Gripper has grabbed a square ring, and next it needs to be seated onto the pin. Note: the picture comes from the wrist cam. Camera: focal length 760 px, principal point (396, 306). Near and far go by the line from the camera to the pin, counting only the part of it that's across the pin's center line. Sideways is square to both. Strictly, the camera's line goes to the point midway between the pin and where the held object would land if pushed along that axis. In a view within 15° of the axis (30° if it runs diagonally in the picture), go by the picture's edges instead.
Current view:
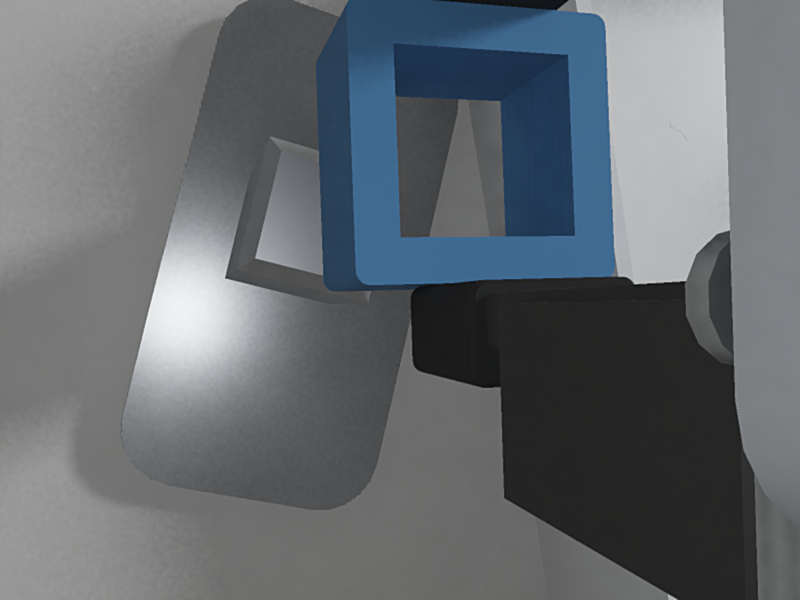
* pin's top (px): (322, 219)
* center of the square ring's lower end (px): (432, 174)
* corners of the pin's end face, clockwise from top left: (281, 150), (385, 181), (361, 285), (255, 258)
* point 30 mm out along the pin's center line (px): (374, 184)
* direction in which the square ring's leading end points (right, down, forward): [-0.27, 0.02, 0.96]

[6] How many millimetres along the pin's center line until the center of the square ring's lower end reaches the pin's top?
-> Can't tell exactly when looking along the axis: about 7 to 19 mm. A side view would help.
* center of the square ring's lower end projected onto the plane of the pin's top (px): (408, 187)

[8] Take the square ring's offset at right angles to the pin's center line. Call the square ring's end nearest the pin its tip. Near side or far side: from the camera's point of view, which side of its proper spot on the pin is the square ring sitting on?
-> Far side

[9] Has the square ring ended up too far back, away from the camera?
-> Yes

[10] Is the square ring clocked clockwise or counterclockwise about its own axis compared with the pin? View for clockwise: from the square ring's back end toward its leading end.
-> counterclockwise

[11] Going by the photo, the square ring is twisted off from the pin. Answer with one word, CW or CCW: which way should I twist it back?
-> CW

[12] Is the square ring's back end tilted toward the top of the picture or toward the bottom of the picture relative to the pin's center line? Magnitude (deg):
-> up, 1°
